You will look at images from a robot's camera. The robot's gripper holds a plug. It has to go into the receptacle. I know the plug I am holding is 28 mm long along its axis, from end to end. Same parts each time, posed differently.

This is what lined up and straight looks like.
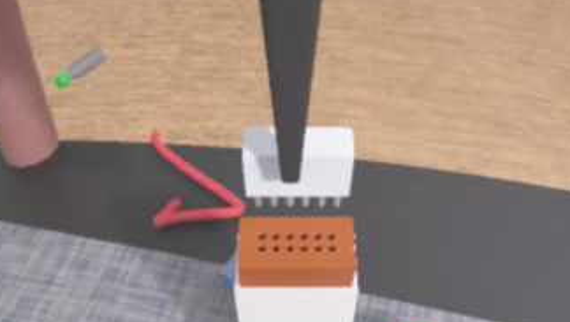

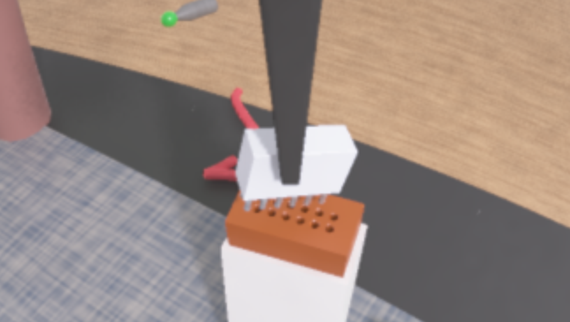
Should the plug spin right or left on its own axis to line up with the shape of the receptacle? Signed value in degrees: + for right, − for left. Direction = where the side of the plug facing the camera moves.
-34
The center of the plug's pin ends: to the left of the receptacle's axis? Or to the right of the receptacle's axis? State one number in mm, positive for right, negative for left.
-4.2
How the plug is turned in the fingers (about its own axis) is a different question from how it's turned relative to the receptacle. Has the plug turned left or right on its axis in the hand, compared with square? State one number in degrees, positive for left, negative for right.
-16
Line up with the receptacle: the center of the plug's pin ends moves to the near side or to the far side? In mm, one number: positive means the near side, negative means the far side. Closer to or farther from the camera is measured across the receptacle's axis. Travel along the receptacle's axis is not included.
-0.1
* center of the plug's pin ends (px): (282,199)
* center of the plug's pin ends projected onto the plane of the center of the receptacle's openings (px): (282,212)

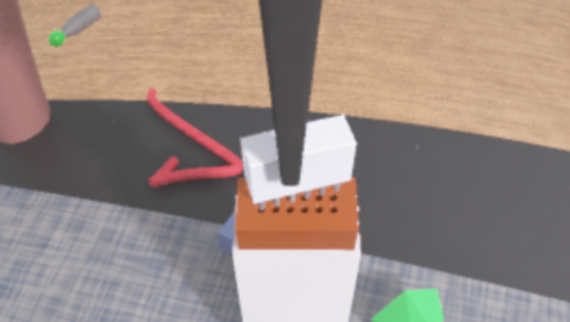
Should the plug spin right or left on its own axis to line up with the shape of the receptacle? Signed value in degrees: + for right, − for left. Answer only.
-16
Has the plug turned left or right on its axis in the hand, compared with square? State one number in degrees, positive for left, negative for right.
-16
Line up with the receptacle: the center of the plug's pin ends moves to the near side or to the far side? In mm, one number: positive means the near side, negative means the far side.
-3.9
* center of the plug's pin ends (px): (297,191)
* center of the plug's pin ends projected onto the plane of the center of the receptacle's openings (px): (296,212)

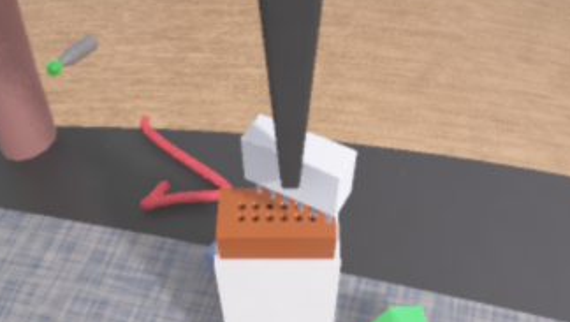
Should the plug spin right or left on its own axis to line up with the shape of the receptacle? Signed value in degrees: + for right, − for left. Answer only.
28
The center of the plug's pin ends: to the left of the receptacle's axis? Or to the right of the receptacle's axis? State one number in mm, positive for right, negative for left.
7.0
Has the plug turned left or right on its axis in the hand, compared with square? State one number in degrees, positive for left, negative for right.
28
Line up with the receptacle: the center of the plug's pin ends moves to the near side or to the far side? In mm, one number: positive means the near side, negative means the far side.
-8.1
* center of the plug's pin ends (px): (297,200)
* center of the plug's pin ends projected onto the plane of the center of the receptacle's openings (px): (296,230)

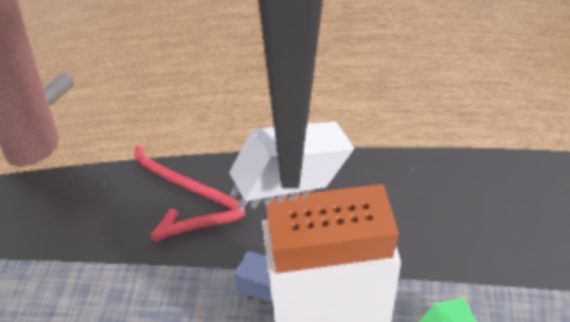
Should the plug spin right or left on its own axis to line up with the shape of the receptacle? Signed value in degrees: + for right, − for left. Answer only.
-22
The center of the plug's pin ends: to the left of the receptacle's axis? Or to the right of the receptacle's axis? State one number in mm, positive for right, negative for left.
-20.1
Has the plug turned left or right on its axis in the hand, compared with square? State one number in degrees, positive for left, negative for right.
-28
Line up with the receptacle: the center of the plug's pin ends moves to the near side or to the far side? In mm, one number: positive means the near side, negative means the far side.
-0.1
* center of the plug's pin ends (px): (269,195)
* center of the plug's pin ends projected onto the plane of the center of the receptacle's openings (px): (271,217)
